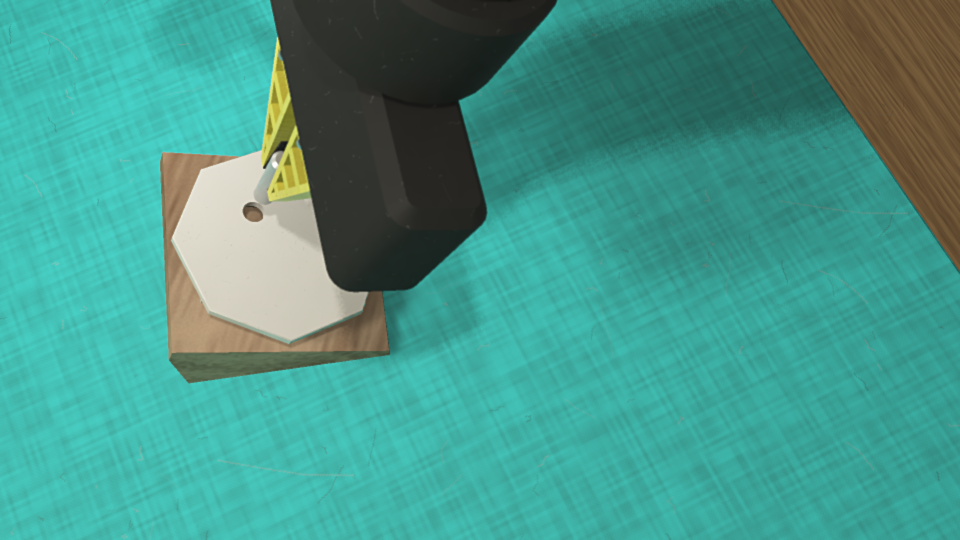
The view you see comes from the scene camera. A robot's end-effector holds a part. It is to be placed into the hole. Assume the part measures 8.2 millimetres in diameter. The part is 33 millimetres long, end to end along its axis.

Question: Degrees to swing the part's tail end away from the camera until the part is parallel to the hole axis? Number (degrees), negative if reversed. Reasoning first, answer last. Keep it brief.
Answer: If it were straight, the part would be seen about 30° from end-on
It's seen about 27° from end-on
Its tail end leans 30 - 27 = 3° toward the camera, so its tip points away from the camera
Final answer: +3

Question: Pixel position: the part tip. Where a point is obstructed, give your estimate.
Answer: (263, 196)

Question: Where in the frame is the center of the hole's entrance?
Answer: (253, 212)

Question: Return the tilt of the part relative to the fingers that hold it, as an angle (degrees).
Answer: 8°

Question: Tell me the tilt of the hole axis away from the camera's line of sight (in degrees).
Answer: 29°

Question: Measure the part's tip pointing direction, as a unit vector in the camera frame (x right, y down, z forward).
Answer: [-0.38, 0.34, 0.86]

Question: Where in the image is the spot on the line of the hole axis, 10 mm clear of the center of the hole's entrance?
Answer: (259, 200)

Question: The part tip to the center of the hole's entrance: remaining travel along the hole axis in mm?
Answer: 13.9 mm

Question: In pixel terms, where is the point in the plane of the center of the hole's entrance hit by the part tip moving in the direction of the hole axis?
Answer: (255, 212)
